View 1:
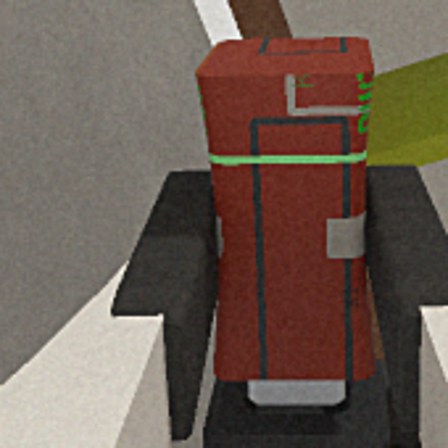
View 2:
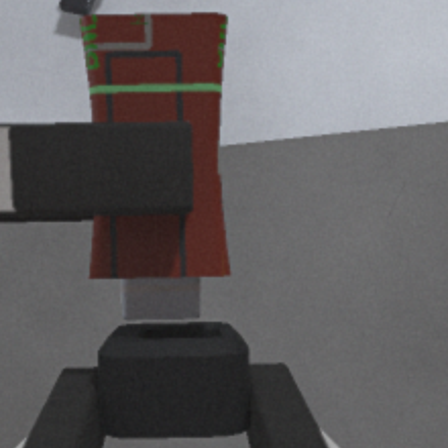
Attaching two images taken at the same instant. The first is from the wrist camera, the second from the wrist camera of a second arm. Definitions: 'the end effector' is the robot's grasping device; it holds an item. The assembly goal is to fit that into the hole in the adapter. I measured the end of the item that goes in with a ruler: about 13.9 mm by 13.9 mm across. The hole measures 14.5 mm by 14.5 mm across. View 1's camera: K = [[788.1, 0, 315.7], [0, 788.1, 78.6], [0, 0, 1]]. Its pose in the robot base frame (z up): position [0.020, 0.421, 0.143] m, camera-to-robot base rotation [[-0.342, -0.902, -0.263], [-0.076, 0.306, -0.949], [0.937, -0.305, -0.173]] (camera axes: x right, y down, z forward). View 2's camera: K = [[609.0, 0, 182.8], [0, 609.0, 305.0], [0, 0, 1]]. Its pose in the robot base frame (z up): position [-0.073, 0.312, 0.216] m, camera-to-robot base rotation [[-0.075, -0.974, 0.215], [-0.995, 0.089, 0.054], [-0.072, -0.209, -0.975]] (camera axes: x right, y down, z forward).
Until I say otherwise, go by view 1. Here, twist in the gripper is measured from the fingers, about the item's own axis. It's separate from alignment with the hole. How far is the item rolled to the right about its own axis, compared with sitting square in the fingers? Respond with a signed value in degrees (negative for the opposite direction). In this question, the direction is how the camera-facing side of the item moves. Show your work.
Across its tip, its midline runs from [255, 376] to [342, 376]
Square in the fingers, that would run from [255, 378] to [342, 374]
So it's rolled about 3° to the left
Final answer: -3
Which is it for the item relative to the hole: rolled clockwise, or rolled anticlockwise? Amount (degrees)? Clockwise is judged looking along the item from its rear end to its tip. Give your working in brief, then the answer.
Across its tip, its midline runs from [255, 376] to [342, 376]
Matched to the hole, that would run from [255, 376] to [342, 376]
So it's rolled about 0°
Final answer: 0°
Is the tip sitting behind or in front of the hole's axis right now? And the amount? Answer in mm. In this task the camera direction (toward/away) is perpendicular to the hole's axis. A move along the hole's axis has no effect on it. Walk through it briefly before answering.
View 1: tip at [299, 376], hole at [299, 380]
View 2: tip at [162, 314], hole at [182, 331]
Let g be the gap along the axis, d the offset away from view 1's camera, and s the offset to the right in view 1
s ≈ -0.1 mm
In view 1 it looks 0.5 mm out along the axis: 0.83 g + 0.56 d = 0.5
In view 2 it looks -3.6 mm across the axis (right is positive): 1.0 d + 0.07 s = -3.6
Solving: g = 3.0 mm, d = -3.6 mm
Final answer: In front, 3.6 mm
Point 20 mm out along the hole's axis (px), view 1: [296, 262]
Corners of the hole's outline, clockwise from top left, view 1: [257, 353], [345, 353], [347, 409], [248, 410]
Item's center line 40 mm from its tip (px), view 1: [290, 121]
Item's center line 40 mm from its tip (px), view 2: [156, 92]
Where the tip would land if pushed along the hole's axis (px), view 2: [162, 331]
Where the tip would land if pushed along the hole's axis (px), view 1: [299, 394]
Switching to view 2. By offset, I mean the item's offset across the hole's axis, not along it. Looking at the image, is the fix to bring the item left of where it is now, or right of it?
The fix is to bring it right.
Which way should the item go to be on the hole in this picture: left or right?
right
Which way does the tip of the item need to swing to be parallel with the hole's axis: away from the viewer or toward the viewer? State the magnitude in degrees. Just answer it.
0°
